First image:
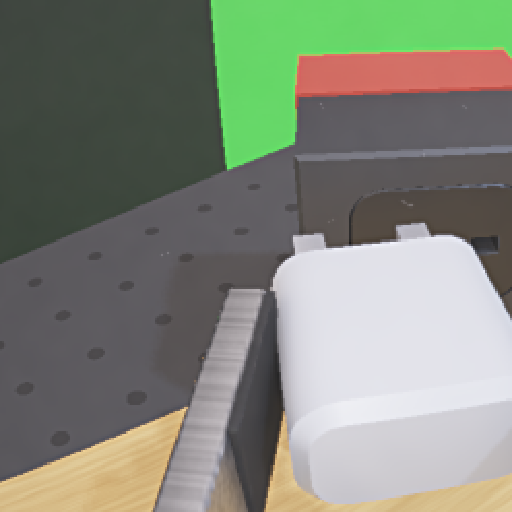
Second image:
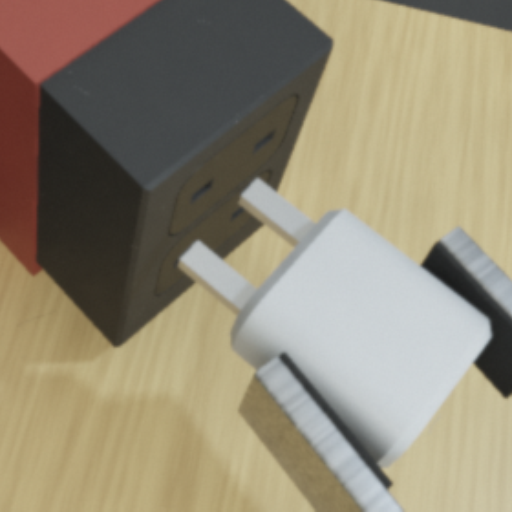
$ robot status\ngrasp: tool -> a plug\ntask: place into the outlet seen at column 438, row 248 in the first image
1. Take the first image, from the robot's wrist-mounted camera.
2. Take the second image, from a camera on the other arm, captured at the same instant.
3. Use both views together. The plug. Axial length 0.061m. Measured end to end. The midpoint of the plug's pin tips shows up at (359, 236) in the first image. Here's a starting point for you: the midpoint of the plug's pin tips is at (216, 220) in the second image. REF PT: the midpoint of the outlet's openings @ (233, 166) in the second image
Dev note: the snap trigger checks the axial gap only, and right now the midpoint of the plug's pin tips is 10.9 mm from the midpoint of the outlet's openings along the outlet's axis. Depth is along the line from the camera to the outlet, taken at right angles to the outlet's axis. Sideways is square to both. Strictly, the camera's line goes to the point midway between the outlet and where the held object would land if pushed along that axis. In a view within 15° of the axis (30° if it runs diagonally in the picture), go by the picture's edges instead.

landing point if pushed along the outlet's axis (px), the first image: (357, 211)
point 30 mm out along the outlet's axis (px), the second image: (323, 250)
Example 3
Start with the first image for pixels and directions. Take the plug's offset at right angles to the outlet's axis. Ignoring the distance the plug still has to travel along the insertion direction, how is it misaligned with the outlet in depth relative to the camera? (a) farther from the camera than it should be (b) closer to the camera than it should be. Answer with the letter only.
b
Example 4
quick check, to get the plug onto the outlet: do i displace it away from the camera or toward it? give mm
away from the camera, 14 mm
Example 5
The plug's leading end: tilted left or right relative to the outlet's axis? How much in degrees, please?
left, 6 degrees
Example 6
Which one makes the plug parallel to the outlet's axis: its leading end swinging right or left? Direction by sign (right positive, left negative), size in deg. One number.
6
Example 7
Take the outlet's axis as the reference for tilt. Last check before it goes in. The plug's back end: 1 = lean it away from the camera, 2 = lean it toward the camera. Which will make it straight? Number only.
2
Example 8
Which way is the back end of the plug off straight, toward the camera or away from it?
Away from the camera, by 2°.
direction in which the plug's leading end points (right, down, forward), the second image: [-0.74, -0.59, 0.33]
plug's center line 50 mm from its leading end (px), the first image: (411, 404)
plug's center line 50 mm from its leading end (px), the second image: (397, 366)
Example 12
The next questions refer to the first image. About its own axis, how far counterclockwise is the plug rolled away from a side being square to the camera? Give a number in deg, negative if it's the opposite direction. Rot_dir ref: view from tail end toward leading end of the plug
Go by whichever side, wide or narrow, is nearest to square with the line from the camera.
-12
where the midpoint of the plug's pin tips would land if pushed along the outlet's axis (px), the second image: (183, 187)
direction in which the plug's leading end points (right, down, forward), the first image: [-0.20, -0.41, 0.89]
